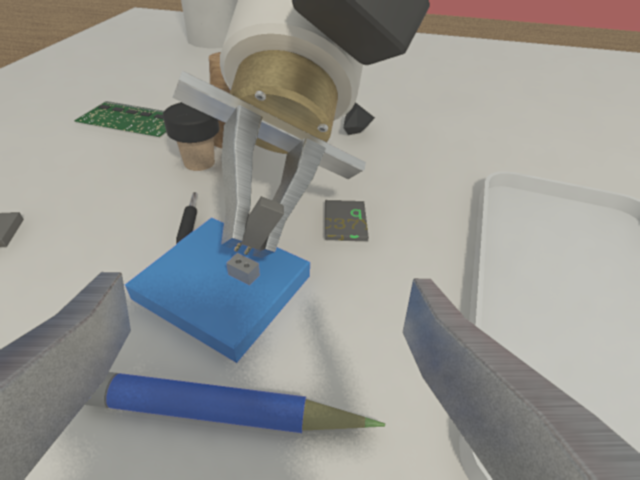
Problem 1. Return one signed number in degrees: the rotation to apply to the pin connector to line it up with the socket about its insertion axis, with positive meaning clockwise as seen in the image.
37
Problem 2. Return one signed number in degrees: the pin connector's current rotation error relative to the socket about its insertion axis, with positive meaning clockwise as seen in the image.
-37
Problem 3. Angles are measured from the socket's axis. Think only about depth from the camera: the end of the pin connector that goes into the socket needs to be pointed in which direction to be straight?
Toward the camera
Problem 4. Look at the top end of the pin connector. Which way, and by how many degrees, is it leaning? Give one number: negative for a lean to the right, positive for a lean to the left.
-29°
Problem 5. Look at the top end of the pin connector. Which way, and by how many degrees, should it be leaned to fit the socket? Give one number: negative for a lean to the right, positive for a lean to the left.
+29°
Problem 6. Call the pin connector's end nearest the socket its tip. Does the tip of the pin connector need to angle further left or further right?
Further right
